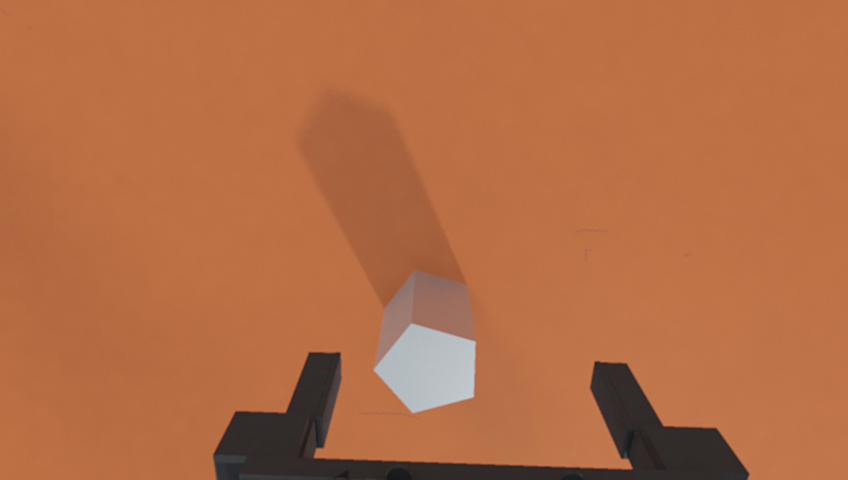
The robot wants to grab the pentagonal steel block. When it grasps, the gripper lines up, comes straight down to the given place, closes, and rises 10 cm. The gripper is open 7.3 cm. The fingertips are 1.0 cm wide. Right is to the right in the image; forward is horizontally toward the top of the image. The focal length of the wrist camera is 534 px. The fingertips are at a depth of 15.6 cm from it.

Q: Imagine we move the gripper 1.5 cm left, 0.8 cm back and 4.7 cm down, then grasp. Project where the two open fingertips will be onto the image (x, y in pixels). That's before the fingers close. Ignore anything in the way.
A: (323, 309) and (514, 316)

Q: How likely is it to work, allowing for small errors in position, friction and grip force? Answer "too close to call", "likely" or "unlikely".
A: likely

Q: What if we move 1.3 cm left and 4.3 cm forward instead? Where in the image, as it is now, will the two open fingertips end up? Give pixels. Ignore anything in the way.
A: (283, 225) and (561, 235)

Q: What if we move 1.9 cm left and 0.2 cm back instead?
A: (279, 371) and (527, 380)

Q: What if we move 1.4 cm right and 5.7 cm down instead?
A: (401, 280) and (587, 287)

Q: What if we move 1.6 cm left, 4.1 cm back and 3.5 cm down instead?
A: (319, 401) and (511, 408)

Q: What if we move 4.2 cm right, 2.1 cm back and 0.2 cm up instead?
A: (483, 429) and (724, 438)

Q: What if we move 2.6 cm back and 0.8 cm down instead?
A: (349, 418) and (575, 426)
